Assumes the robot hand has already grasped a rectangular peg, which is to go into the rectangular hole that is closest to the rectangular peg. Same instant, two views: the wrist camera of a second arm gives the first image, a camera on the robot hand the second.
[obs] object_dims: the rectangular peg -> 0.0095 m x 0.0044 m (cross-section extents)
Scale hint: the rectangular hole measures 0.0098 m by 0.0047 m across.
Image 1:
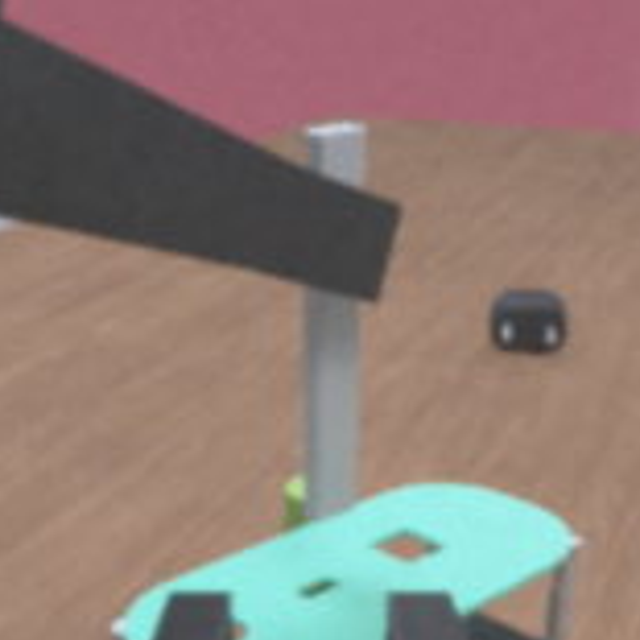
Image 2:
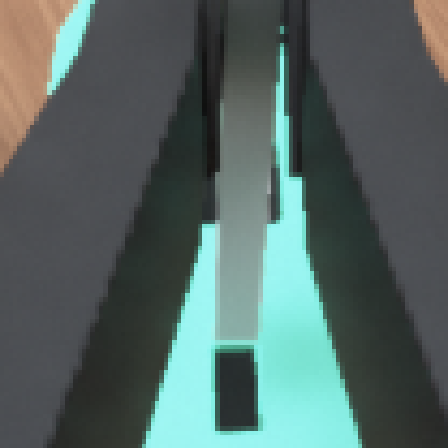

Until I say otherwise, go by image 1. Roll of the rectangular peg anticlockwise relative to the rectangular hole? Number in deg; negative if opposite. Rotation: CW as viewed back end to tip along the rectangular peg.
-2.8

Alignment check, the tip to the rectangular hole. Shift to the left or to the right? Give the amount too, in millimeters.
left, 2 mm

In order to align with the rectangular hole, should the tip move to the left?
yes

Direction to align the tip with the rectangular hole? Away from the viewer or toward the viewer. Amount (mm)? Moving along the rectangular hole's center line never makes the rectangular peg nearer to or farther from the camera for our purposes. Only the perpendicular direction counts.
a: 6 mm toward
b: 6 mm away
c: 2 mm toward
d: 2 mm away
c

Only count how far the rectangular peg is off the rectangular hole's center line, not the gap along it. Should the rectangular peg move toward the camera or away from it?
toward
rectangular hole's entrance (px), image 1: [318, 586]
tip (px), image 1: [328, 514]
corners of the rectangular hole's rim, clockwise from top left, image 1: [291, 590], [327, 573], [344, 582], [308, 598]
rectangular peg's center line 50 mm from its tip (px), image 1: [333, 241]
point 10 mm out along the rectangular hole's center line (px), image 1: [318, 539]
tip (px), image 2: [236, 300]
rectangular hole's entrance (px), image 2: [236, 386]
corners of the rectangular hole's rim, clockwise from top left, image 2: [212, 344], [256, 343], [261, 429], [215, 431]
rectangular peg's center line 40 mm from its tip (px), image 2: [248, 66]
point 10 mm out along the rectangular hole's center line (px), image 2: [238, 344]
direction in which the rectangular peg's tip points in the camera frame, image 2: [-0.03, 0.64, 0.77]
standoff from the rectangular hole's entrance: 14 mm
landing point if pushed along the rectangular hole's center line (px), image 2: [233, 362]
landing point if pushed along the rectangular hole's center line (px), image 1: [327, 581]
